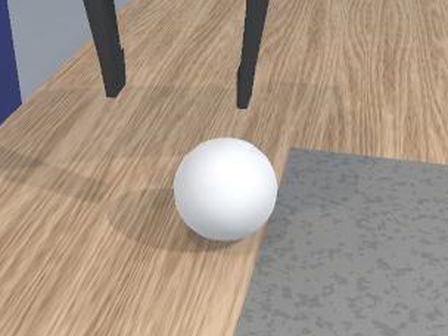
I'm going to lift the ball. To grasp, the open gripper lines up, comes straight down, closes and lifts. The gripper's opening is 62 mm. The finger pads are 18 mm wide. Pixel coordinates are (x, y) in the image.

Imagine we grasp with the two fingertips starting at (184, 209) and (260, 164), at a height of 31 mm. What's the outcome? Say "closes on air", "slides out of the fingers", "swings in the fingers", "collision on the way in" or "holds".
holds
